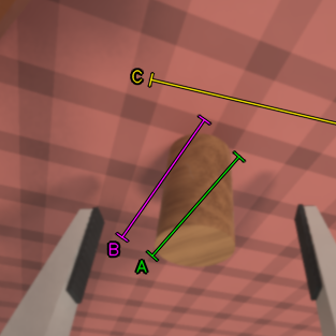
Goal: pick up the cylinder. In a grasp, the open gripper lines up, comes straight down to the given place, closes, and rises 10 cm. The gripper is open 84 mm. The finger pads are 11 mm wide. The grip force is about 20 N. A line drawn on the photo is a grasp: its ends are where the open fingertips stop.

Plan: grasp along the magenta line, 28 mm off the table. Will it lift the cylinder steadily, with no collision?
No.
